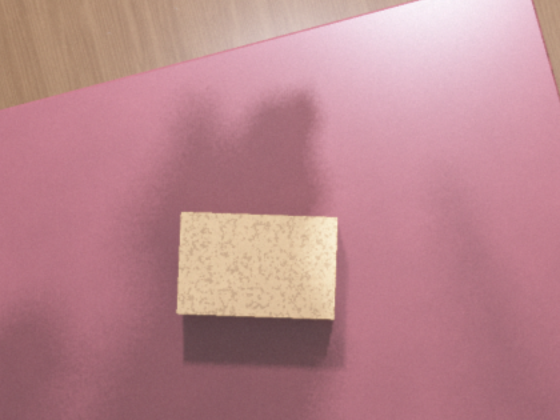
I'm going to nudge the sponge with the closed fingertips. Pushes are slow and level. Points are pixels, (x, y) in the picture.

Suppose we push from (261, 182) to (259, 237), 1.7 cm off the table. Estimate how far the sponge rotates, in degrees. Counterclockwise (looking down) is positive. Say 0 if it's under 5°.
0
